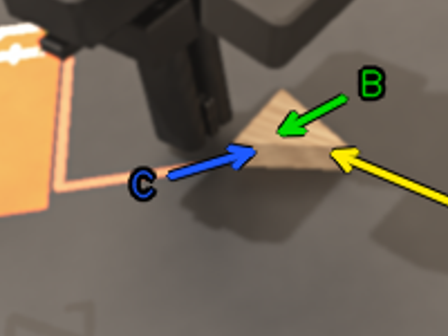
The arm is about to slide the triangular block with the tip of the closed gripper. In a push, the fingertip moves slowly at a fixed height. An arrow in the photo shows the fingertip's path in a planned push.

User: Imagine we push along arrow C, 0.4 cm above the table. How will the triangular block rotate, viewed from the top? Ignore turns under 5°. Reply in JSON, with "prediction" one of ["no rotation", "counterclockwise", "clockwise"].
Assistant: {"prediction": "no rotation"}

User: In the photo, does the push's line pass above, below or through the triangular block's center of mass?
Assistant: Through it

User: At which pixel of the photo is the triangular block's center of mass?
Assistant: (289, 136)
